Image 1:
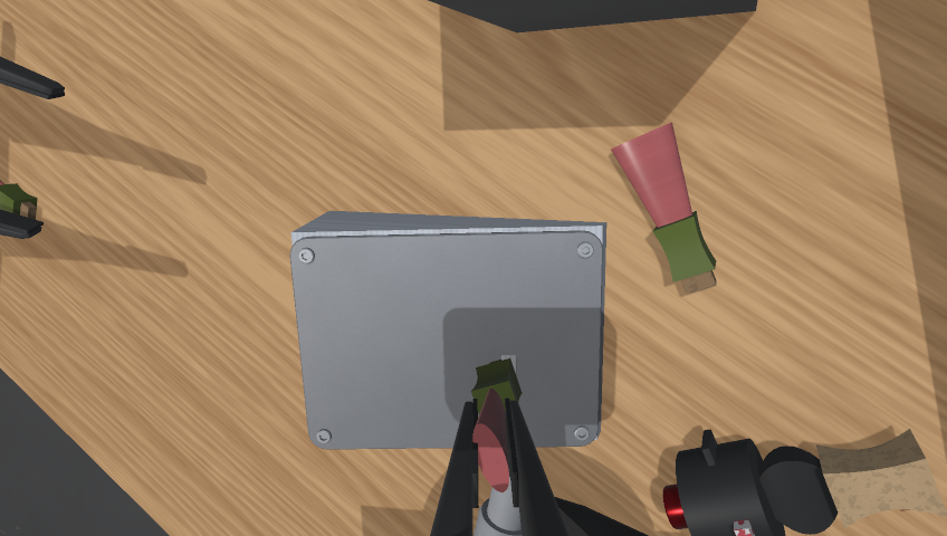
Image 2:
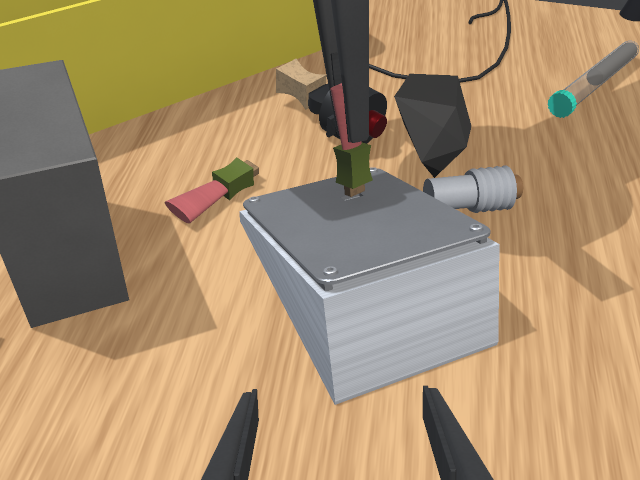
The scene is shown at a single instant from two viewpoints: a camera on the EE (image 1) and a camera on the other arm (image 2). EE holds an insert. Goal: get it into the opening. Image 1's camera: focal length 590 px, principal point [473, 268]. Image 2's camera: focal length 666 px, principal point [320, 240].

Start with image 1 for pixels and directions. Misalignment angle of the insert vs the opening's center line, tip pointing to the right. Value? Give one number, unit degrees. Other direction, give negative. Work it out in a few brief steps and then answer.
Tip at [499, 373]
30 mm back along its center line: [495, 419]
If it were straight, that would be at [501, 419]
The difference has a component of 6.8 px to the left
At about 3.76 px/mm, that's 6.8 / 3.76 = 1.8 mm
Its back end leans asin(1.8 / 30) = 3° that way, so its tip points to the right
Answer: +3
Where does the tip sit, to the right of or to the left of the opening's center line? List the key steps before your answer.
Tip at [499, 373], opening at [508, 369]
Gap along the axis ≈ 2.6 mm
Pushed straight in, it lands at [499, 369]
Its miss has a component of 9.3 px to the left
Scale that way ≈ 3.13 px/mm
Offset = 9.3 / 3.13 = 3.0 mm
Answer: Left
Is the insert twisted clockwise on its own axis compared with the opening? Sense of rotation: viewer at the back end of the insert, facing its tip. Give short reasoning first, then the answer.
Across its tip, its midline runs from [493, 374] to [505, 371]
Matched to the opening, that would run from [493, 372] to [505, 373]
So it's rolled about 17° anticlockwise
Answer: No
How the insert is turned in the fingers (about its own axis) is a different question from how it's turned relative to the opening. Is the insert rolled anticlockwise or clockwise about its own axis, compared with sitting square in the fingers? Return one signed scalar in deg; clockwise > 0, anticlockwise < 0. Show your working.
Across its tip, its midline runs from [493, 374] to [505, 371]
Square in the fingers, that would run from [493, 372] to [505, 373]
So it's rolled about 17° anticlockwise
Answer: -17
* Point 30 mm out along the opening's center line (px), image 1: [512, 414]
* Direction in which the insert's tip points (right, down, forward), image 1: [0.08, -0.24, 0.97]
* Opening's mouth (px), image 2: [352, 196]
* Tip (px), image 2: [354, 192]
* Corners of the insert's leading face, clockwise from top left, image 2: [344, 194], [358, 188], [364, 191], [350, 197]
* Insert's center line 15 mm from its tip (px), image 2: [352, 161]
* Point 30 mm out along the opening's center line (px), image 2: [346, 131]
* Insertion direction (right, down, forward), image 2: [0.10, 0.90, 0.42]
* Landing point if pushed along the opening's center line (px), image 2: [355, 198]
